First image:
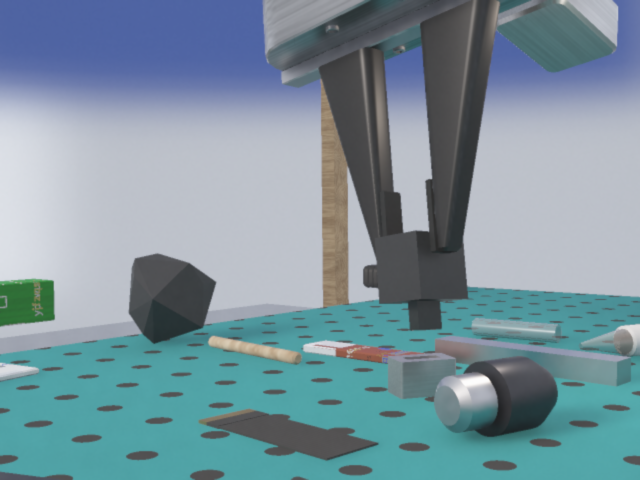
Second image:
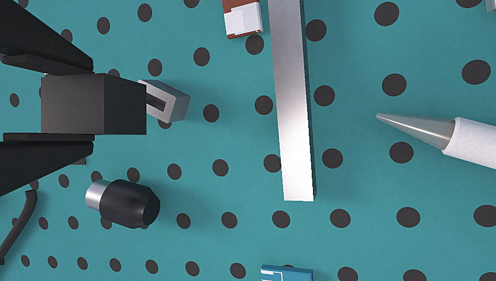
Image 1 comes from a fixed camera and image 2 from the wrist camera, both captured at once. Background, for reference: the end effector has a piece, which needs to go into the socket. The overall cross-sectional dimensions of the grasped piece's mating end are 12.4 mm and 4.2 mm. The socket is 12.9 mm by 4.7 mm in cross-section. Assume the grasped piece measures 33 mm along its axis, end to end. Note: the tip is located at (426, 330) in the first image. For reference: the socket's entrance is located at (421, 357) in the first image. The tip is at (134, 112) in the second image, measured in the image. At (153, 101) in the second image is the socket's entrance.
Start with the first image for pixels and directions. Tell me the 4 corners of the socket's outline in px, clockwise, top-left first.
(402, 357), (435, 355), (441, 357), (407, 359)
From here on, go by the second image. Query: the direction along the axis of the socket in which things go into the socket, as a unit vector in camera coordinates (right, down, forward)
[0.35, -0.16, 0.92]
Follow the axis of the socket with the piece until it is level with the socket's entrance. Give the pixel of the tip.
(149, 111)
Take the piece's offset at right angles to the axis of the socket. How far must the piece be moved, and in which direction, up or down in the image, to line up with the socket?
4.2 mm up
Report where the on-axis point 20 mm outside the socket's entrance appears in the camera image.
(121, 103)
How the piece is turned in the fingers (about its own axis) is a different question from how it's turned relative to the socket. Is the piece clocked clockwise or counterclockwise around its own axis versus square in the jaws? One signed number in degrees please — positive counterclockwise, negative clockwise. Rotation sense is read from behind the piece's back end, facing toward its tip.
0
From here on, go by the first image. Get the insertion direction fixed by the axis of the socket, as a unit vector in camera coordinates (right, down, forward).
[0.01, 1.00, 0.03]
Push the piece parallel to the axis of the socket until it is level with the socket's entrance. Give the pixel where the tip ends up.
(426, 359)
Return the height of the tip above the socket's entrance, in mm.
10.5 mm
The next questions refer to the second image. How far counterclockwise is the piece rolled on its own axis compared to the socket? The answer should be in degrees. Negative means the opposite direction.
25
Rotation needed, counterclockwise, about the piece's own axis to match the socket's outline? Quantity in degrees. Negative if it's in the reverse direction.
-25
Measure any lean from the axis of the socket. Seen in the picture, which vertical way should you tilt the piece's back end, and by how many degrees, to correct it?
Down, 9°
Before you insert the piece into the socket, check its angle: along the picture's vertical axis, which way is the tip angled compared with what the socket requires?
Down
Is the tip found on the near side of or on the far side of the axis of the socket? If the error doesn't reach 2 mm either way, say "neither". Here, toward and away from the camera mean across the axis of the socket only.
Far side
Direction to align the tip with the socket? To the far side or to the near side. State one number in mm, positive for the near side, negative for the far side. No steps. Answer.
2.7
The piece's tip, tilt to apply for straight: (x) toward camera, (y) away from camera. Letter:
x
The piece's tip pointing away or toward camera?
away
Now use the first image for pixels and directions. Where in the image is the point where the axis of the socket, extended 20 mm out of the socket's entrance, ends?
(421, 301)
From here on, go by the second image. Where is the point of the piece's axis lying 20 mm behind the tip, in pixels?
(100, 108)
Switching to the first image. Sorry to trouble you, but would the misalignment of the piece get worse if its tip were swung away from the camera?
No
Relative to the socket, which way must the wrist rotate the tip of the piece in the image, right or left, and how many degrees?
Left, 4 degrees
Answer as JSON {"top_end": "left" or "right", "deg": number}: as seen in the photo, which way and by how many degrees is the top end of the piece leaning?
{"top_end": "left", "deg": 4}
